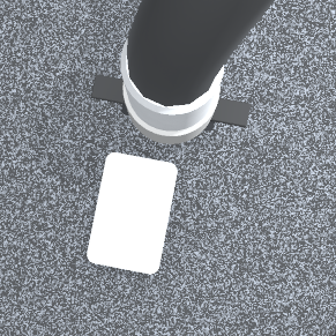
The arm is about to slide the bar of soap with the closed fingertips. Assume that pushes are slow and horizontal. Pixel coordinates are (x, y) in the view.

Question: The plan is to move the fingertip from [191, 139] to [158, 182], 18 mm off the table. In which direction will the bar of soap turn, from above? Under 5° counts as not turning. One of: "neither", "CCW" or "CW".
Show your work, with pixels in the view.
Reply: In the view, it goes mostly down.
The center of mass is at [133, 213].
The push's line passes through the center of mass.
Pushing down, through the center of mass, slides it with almost no turn.
Answer: neither
